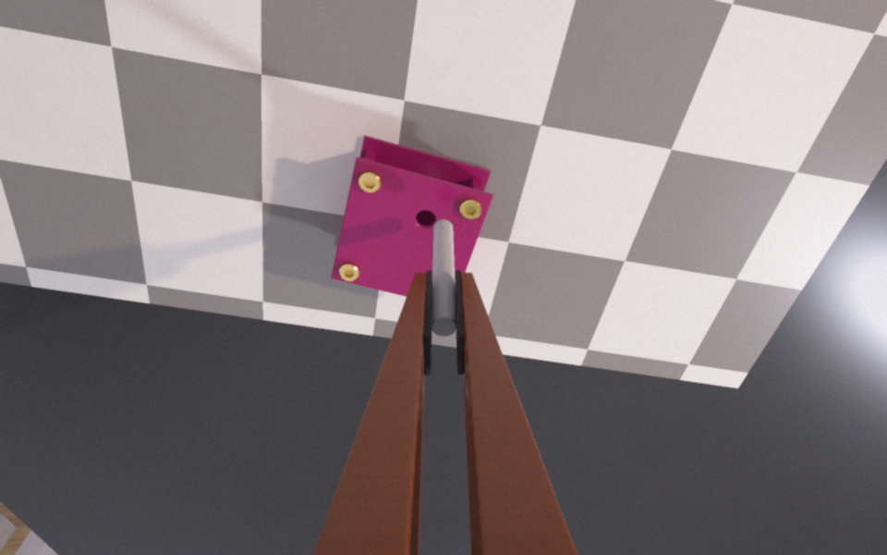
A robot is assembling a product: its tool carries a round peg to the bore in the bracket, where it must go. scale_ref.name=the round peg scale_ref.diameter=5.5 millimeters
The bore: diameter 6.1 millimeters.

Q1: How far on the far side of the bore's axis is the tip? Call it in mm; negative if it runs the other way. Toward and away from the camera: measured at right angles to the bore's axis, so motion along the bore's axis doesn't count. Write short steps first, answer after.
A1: Tip at x=443, y=227, bore at x=425, y=219
Gap along the axis ≈ 10.1 mm
Pushed straight in, it lands at x=444, y=211
Its miss has a component of 9.5 px toward the camera
Scale that way ≈ 2.88 px/mm
Offset = 9.5 / 2.88 = 3.3 mm
=> -3.3
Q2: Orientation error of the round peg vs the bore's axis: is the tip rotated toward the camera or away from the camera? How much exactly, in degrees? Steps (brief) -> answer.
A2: If it were straight, the round peg would be seen about 29° from end-on
It's seen about 26° from end-on
Its tail end leans 29 - 26 = 3° toward the camera, so its tip points away from the camera
=> 3 degrees away
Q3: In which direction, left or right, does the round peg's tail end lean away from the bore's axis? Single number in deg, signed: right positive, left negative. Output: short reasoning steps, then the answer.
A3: Tip at x=443, y=227
30 mm back along its center line: x=443, y=281
If it were straight, that would be at x=440, y=287
The difference has a component of 2.5 px right
At about 4.04 px/mm, that's 2.5 / 4.04 = 0.6 mm
Its tail end leans asin(0.6 / 30) = 1° that way, so its tip points left
=> 1
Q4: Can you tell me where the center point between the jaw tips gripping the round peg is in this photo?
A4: x=443, y=287
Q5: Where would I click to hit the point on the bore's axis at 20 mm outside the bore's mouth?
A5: x=421, y=253
